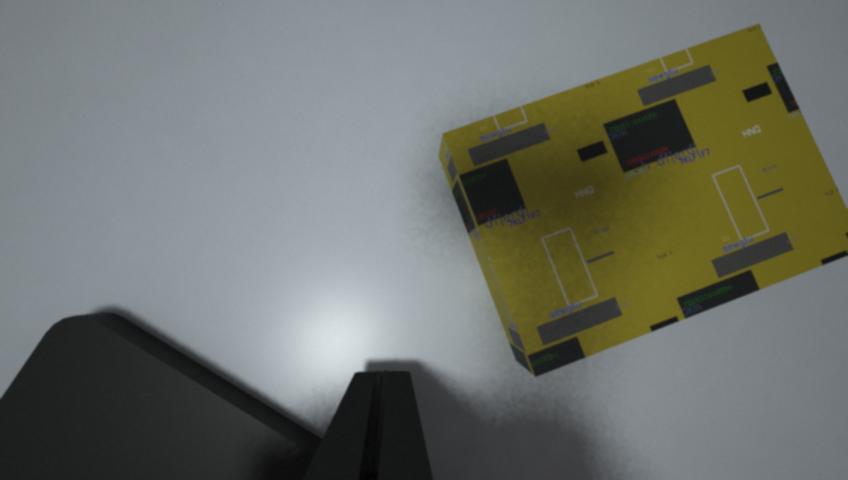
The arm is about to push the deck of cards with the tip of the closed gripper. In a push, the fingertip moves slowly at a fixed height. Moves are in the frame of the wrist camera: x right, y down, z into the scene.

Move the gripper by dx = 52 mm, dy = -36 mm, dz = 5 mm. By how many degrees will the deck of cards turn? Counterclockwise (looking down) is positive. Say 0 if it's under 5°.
0

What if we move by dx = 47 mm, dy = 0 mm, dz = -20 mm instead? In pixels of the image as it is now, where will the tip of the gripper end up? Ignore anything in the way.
[571, 408]

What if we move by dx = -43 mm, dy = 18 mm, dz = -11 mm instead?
[216, 463]

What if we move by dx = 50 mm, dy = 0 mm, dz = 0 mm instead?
[554, 377]

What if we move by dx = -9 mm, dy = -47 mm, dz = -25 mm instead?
[329, 210]
